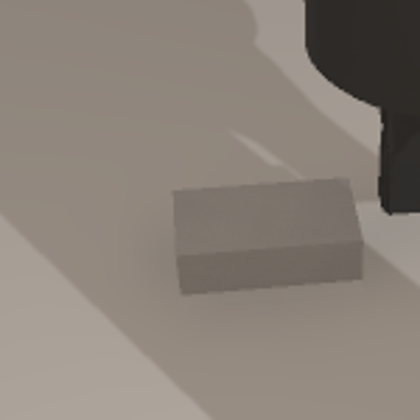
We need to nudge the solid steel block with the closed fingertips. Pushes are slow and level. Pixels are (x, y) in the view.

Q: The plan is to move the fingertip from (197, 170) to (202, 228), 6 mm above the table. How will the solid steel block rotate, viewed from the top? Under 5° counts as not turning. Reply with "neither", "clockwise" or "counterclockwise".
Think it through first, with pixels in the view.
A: In the view, it goes mostly down.
The center of mass is at (266, 234). Projected to the push's height, it's at (267, 240).
The push's line passes left of the center of mass.
Pushing down, left of the center of mass, turns it counterclockwise.
Answer: counterclockwise
